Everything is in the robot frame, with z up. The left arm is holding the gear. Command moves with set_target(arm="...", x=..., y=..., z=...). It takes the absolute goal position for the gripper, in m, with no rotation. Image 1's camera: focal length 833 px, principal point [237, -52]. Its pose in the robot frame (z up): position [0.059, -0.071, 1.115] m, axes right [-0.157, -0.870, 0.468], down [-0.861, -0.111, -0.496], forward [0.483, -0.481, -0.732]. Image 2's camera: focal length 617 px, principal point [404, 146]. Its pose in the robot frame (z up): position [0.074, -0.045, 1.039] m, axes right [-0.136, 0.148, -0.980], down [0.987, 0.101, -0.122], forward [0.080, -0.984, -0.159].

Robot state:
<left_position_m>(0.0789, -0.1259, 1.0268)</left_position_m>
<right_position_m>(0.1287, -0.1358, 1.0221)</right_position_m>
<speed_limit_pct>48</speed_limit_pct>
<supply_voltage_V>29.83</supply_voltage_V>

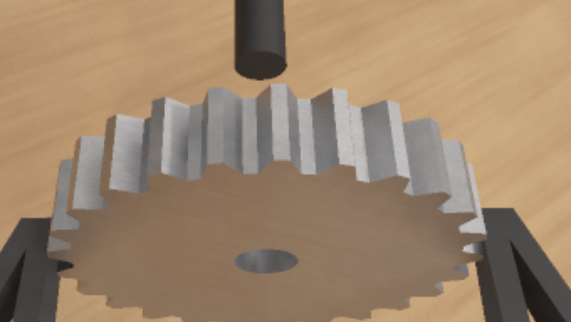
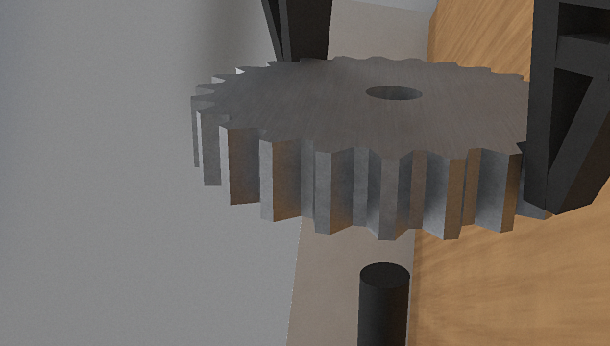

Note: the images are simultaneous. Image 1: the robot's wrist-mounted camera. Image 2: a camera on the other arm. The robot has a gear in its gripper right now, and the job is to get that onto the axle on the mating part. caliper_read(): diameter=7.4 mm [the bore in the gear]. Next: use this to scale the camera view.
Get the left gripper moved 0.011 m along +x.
set_target(arm="left", x=0.0899, y=-0.1259, z=1.0268)

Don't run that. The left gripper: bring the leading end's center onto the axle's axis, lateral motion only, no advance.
set_target(arm="left", x=0.0789, y=-0.1259, z=1.0268)
